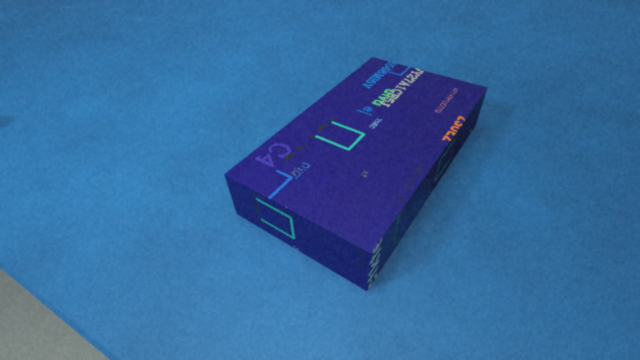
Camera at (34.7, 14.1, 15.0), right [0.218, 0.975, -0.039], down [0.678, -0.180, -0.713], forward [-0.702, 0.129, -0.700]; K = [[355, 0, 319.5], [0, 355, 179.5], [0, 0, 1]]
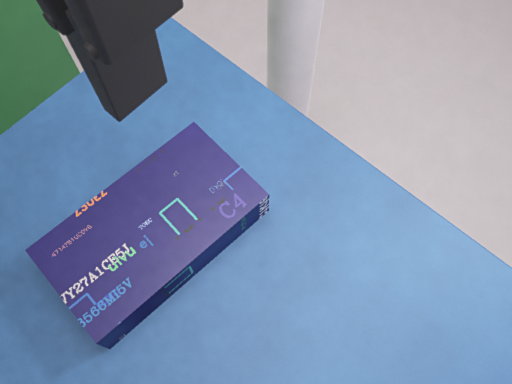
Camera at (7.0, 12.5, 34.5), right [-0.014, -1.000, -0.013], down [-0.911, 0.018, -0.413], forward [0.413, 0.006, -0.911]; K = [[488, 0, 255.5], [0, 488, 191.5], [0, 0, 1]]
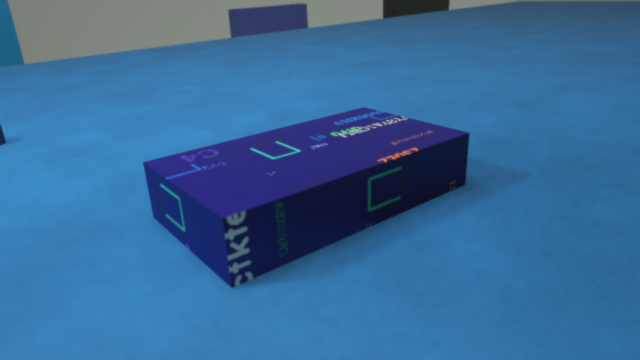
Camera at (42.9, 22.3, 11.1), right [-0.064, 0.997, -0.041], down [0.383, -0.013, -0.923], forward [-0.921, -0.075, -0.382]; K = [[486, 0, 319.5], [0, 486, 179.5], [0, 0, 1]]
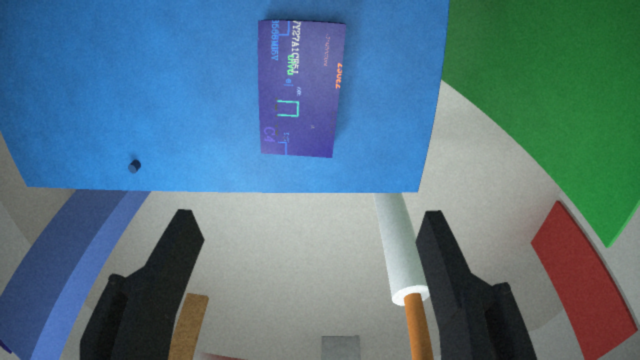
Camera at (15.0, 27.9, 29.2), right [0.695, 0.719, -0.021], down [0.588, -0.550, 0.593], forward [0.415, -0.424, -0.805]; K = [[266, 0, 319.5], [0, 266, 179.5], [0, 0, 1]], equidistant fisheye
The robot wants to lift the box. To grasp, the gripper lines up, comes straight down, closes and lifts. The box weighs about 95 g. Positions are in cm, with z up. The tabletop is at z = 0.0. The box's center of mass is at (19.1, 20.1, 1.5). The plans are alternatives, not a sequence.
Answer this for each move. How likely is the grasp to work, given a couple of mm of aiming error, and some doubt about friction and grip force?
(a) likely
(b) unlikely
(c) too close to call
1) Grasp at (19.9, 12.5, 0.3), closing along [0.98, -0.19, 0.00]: b
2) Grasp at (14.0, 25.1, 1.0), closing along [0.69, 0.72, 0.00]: a
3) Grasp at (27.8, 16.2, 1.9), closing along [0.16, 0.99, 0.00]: b
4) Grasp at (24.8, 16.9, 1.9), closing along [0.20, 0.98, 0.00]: b
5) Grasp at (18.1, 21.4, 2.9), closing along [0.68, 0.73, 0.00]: c
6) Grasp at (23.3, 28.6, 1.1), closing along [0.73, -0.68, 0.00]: b
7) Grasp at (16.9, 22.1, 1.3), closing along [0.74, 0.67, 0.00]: a
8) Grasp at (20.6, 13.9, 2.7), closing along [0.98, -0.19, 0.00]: b
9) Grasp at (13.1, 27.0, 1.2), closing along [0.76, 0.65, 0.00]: b
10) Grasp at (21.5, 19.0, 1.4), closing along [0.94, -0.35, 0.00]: b
